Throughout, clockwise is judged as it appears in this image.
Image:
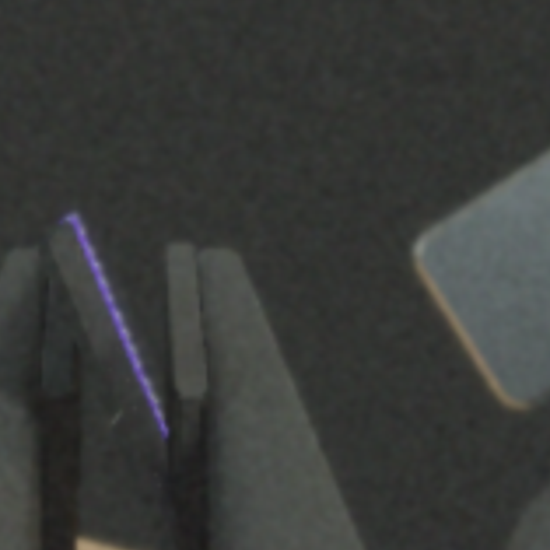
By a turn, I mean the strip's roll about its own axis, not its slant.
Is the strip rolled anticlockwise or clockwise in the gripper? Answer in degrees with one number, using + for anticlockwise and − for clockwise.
23
